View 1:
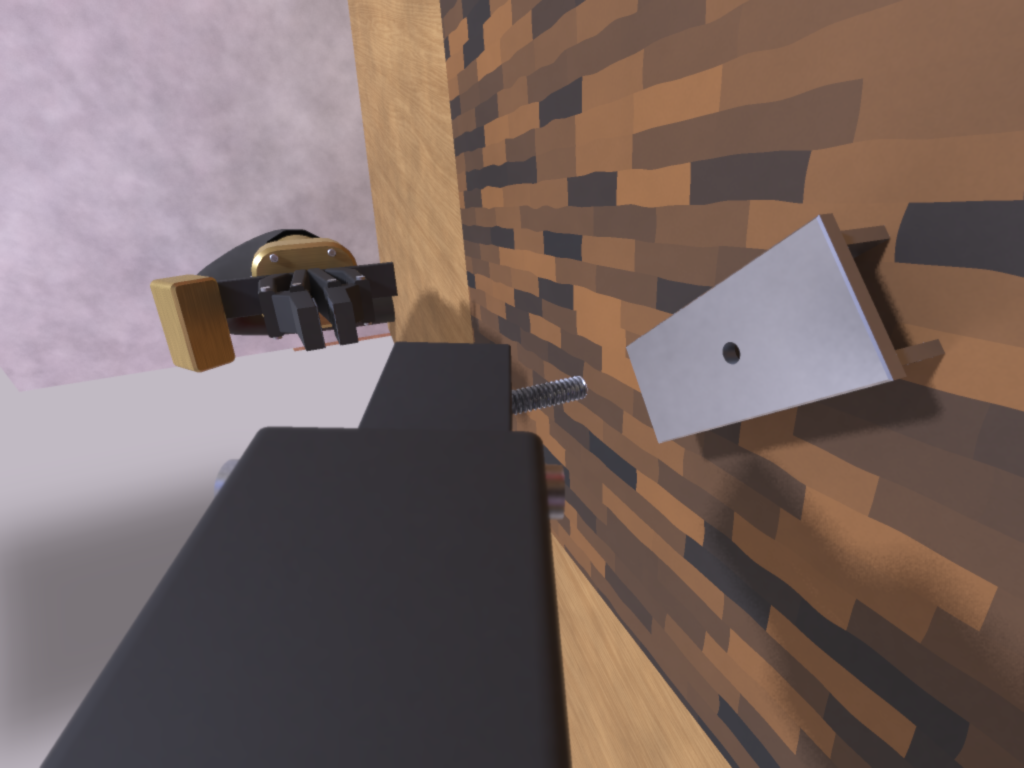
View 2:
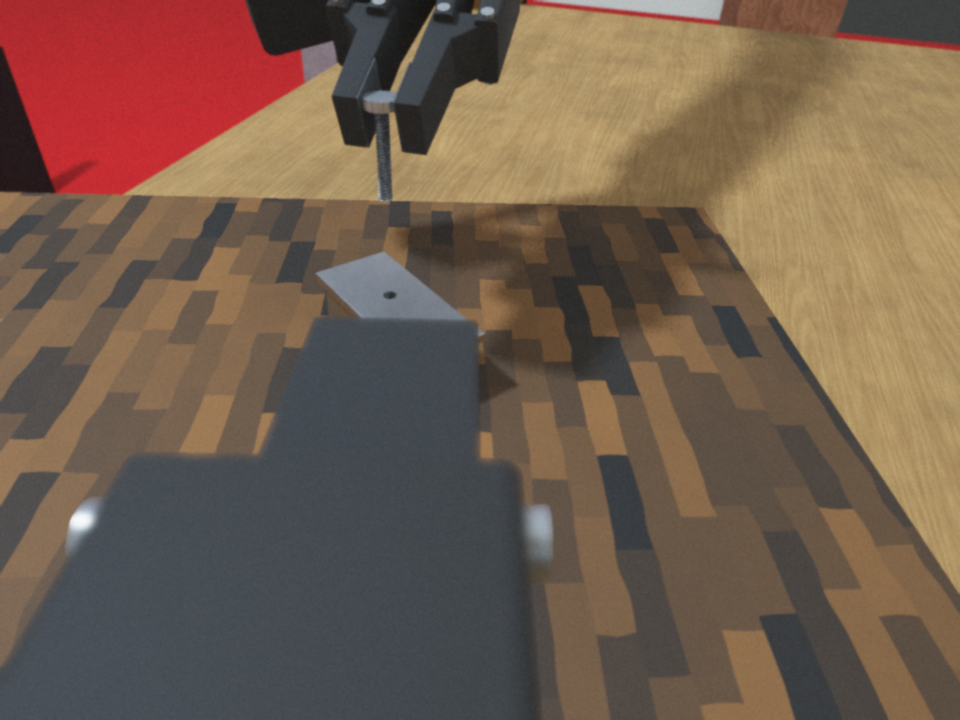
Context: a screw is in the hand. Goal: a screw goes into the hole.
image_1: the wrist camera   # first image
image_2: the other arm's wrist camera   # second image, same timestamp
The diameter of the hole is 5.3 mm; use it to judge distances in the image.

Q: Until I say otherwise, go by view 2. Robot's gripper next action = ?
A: It's lined up and straight, so slide it straight in.
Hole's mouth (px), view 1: x=731, y=353
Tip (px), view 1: x=581, y=387
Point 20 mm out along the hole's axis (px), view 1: x=660, y=369
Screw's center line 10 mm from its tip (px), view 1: x=537, y=397
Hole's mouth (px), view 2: x=390, y=295
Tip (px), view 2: x=385, y=199
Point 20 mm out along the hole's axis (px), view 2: x=387, y=249
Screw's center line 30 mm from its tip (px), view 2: x=381, y=112
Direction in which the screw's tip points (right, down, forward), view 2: [-0.04, 0.78, 0.62]
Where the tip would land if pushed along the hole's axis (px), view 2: x=389, y=295
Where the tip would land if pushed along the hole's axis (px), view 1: x=731, y=353
